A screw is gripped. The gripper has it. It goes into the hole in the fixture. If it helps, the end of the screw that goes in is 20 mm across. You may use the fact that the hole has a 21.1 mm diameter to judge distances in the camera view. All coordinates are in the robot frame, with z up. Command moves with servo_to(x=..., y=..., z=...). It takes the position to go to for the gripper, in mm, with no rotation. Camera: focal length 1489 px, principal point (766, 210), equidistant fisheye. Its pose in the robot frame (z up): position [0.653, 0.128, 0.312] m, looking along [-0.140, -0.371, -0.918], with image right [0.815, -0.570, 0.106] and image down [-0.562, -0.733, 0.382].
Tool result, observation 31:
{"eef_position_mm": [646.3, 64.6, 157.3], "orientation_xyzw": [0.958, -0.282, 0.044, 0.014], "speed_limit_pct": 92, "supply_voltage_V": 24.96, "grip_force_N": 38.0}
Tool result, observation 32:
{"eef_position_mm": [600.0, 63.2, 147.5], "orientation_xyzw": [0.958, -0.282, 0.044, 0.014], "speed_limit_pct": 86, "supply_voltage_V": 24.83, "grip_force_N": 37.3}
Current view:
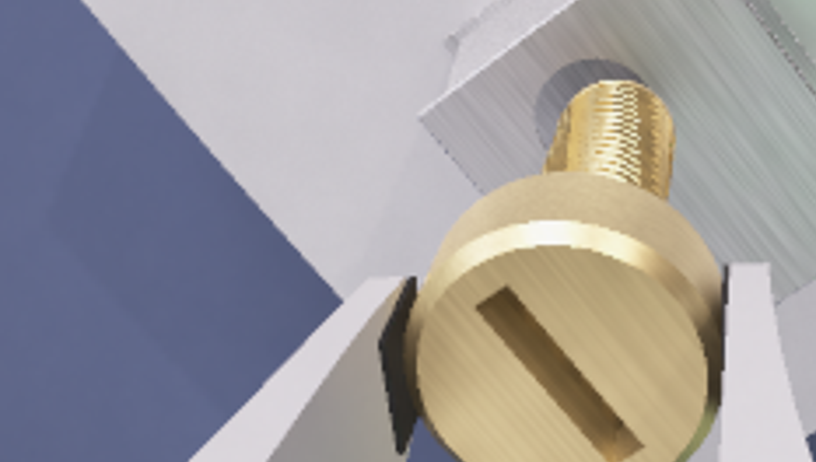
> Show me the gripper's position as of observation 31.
[646.3, 64.6, 157.3]

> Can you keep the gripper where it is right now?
servo_to(x=600.0, y=63.2, z=147.5)

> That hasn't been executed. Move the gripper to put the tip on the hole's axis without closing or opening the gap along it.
servo_to(x=596.9, y=65.4, z=147.5)
